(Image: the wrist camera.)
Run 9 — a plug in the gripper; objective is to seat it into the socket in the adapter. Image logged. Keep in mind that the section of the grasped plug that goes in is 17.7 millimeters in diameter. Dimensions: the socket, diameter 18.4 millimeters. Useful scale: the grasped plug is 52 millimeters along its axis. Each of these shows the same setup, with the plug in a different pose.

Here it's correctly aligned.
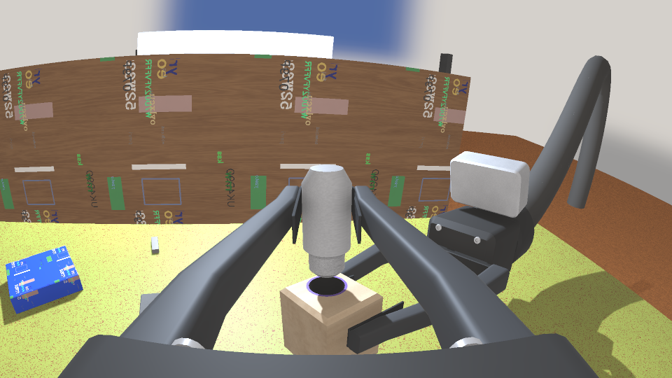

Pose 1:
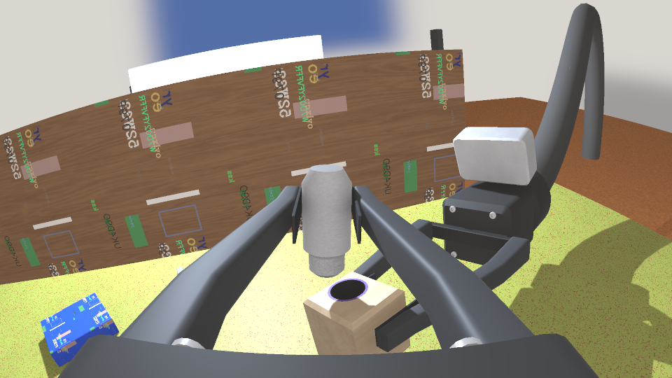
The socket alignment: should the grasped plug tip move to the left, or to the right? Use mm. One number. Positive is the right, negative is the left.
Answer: 8
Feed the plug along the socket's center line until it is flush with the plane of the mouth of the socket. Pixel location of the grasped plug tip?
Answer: [331, 292]
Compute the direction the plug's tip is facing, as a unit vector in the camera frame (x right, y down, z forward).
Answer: [-0.01, 0.96, 0.27]

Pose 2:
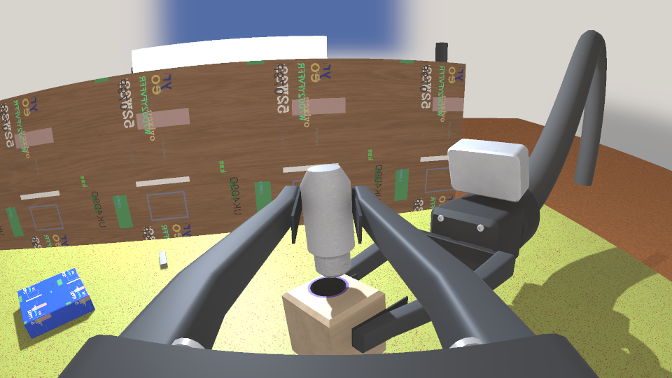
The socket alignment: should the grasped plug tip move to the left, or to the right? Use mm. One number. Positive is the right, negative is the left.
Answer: -3
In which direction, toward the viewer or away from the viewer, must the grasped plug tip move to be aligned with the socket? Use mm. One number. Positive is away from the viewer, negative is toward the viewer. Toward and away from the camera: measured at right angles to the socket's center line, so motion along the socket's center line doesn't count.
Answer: 0
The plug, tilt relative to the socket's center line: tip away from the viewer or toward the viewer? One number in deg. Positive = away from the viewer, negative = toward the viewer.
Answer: -1
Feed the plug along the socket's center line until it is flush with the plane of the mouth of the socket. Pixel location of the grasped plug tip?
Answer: [335, 285]
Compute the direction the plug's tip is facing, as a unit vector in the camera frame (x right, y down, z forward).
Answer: [0.08, 0.96, 0.27]

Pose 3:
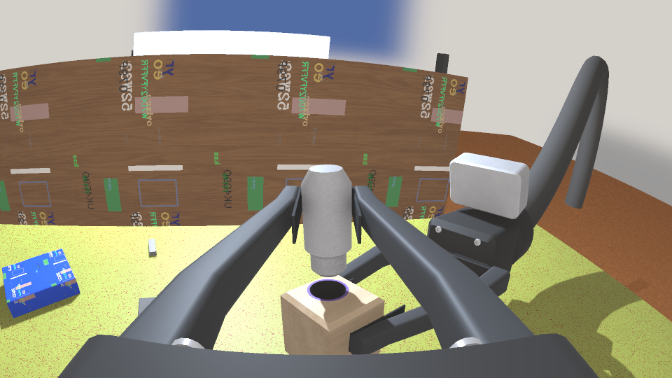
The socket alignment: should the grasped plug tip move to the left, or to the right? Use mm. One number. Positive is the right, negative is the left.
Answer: 0
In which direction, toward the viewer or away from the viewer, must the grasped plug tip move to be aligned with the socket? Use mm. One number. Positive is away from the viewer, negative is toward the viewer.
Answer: -3
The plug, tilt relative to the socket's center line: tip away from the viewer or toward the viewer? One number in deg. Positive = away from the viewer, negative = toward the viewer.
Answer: 1
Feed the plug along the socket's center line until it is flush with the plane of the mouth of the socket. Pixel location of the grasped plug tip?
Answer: [328, 286]
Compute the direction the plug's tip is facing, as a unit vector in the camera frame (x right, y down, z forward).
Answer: [0.02, 0.96, 0.29]

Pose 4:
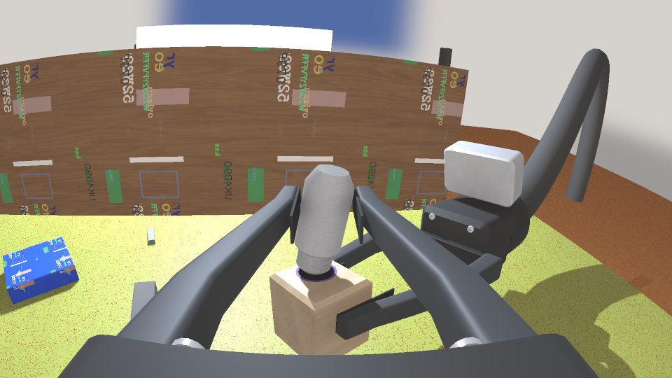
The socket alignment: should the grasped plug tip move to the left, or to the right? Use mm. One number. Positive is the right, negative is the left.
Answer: 2
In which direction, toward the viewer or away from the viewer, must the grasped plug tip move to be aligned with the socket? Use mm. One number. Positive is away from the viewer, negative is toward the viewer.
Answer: -1
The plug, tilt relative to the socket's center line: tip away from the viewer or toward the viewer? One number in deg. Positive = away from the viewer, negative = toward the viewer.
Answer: 5
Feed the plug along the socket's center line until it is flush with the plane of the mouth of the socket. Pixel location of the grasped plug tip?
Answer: [312, 270]
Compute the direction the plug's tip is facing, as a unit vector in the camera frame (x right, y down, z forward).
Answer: [-0.20, 0.92, 0.34]

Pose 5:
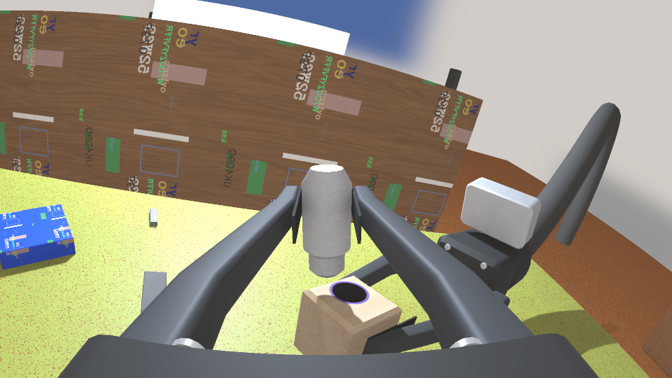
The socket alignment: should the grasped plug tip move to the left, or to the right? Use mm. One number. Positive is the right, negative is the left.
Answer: 13
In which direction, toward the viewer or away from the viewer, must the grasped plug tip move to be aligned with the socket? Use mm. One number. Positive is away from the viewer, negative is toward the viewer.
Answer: 2
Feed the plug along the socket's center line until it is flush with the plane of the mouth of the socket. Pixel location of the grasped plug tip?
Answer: [323, 288]
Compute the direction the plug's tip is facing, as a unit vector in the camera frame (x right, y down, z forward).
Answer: [-0.01, 0.96, 0.27]

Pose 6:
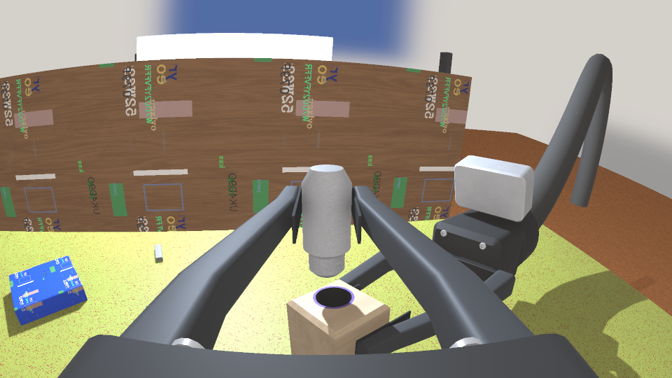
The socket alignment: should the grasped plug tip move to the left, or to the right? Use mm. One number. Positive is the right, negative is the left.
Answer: 3
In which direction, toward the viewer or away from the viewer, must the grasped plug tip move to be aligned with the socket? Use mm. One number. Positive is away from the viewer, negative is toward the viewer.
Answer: -3
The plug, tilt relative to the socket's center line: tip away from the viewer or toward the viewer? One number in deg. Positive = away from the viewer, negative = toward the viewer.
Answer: 0
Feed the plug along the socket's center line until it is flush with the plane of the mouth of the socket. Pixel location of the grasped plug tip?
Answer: [327, 293]
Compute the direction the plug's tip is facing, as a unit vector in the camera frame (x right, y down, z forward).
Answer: [-0.01, 0.96, 0.27]

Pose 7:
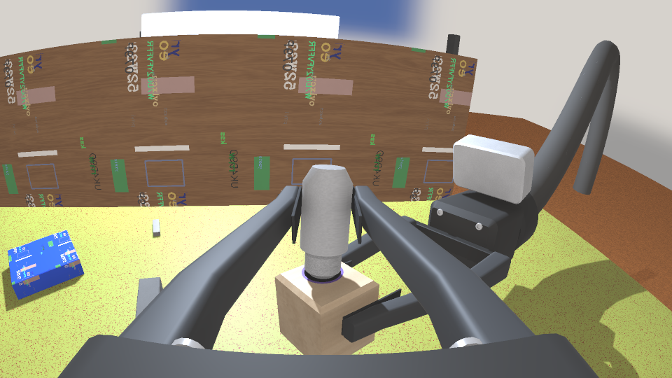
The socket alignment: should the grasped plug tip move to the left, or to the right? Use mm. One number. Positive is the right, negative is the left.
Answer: 0
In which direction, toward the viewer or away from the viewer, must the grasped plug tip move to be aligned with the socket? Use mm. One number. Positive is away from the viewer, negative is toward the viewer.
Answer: 3
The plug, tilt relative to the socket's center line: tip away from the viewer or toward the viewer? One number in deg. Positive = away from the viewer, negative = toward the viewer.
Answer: -7
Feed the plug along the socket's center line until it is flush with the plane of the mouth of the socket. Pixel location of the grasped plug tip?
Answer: [322, 274]
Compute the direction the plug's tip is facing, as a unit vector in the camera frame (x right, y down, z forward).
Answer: [-0.07, 0.98, 0.21]
